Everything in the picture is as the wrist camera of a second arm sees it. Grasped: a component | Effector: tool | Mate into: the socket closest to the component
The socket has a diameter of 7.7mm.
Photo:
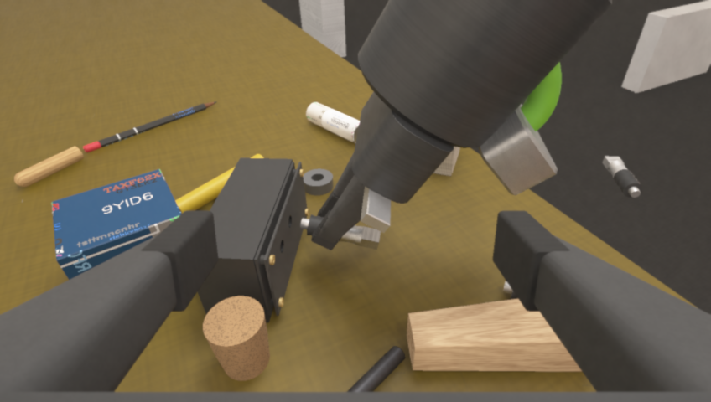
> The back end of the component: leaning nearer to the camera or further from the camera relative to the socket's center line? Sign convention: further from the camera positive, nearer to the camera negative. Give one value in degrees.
5
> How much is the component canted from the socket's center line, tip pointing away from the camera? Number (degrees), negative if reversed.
-5
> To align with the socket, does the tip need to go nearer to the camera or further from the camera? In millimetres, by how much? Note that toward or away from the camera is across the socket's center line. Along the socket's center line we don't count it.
Can't tell exactly from this view: probably between 9.0 mm nearer and 2.0 mm further. A closer look or another angle would help.
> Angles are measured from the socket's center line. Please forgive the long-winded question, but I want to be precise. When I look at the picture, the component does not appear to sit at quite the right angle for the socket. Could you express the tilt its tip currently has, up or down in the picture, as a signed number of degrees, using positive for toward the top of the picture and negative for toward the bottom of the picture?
+10°
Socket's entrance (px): [290, 221]
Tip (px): [301, 223]
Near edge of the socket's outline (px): [288, 221]
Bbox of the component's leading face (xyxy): [300, 218, 302, 228]
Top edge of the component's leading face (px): [302, 218]
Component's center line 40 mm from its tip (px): [363, 236]
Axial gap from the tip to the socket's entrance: 6.9 mm
